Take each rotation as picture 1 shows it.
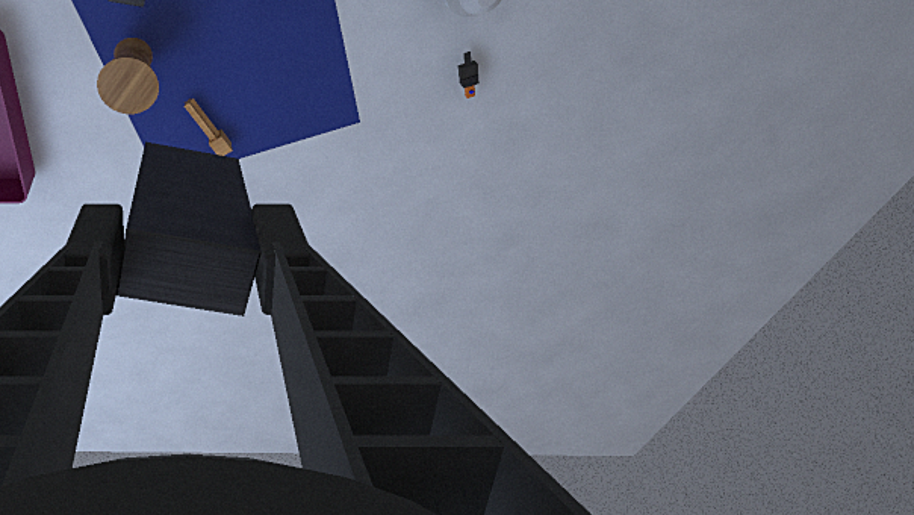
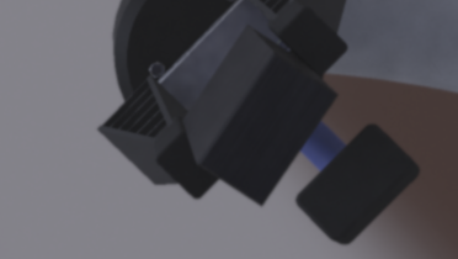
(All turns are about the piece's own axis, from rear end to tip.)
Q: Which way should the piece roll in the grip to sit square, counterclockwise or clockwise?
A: counterclockwise
